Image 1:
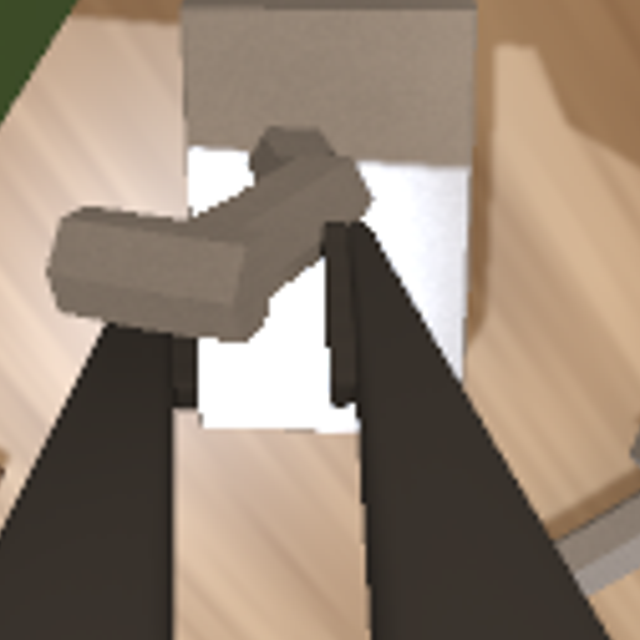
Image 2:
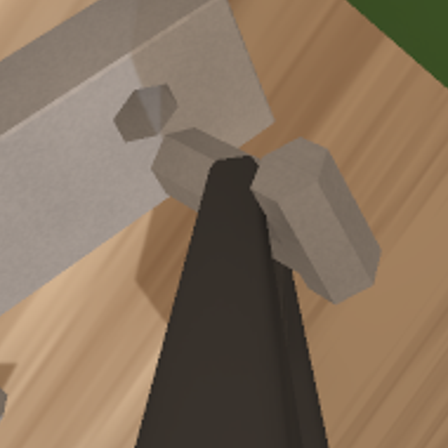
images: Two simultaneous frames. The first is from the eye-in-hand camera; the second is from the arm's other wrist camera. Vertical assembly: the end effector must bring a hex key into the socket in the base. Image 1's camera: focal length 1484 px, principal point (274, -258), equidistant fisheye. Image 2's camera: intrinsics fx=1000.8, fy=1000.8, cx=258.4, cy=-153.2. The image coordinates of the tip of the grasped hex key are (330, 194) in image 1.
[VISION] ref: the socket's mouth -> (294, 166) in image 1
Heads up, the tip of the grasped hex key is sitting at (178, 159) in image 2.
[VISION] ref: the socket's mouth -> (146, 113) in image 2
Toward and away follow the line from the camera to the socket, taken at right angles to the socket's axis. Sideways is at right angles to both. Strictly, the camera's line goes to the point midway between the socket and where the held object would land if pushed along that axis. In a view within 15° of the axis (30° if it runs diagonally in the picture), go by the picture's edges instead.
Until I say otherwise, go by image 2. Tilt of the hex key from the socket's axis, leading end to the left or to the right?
left
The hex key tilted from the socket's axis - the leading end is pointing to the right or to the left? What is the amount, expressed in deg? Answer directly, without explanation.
15° left
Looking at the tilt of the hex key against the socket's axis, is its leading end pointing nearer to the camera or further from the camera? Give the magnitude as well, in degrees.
15° further
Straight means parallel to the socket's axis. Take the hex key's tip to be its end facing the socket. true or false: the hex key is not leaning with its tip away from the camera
false
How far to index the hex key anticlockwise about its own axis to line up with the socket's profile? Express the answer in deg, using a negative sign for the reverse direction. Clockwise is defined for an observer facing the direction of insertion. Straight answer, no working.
0
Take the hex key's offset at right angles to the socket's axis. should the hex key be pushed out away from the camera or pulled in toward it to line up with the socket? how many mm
pulled in toward the camera, 4 mm
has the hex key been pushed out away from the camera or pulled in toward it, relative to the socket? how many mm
pushed out away from the camera, 4 mm
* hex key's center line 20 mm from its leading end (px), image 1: (258, 241)
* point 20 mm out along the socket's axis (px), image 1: (280, 256)
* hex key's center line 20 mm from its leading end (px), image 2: (261, 203)
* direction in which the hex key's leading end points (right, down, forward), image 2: [-0.60, -0.04, 0.80]
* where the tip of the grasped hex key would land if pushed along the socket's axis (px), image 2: (156, 129)
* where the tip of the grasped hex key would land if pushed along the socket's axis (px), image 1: (333, 164)
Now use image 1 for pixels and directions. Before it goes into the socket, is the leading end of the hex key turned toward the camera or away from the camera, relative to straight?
away
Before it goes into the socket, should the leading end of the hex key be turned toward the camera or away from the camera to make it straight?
toward
